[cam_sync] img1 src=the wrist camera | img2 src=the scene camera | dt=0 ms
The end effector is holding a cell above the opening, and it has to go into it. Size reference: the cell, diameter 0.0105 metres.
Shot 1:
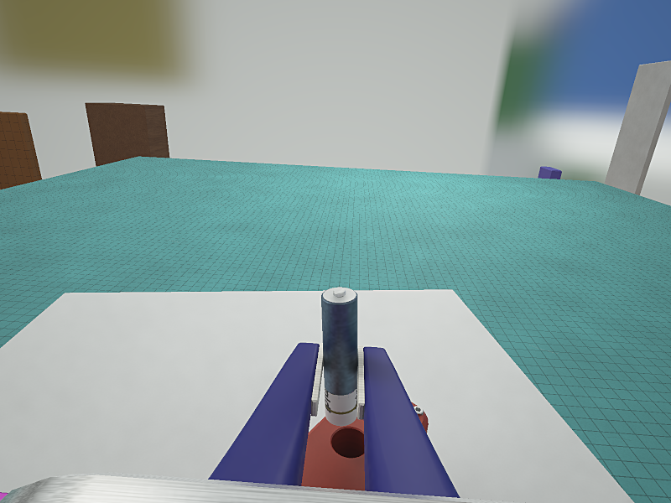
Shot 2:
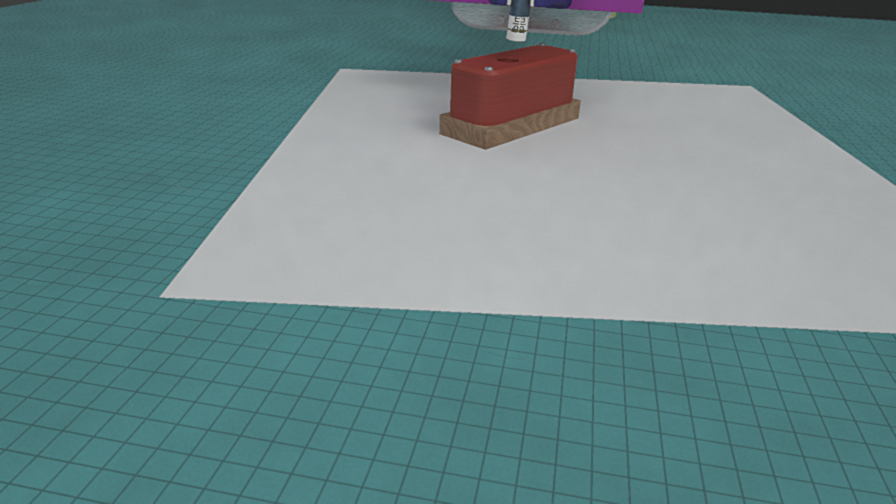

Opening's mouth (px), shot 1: (349, 441)
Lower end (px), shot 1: (341, 414)
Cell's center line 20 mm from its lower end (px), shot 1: (340, 364)
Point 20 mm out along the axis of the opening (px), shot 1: (353, 393)
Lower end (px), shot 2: (515, 39)
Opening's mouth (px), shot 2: (508, 59)
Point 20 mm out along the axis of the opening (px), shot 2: (510, 22)
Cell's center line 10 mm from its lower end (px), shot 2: (518, 20)
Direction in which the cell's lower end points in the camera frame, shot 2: [-0.10, 0.88, 0.47]
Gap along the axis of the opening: 11.0 mm
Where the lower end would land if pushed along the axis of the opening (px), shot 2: (514, 60)
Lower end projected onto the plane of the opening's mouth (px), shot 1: (339, 440)
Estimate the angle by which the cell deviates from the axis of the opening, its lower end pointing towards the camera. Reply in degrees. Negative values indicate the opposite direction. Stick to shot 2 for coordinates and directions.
0
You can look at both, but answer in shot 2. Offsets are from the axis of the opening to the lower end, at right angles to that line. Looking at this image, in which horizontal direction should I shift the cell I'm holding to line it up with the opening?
To the left.
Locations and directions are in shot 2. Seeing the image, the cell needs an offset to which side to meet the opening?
The left
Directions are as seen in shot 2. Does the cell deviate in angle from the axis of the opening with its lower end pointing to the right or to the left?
Left
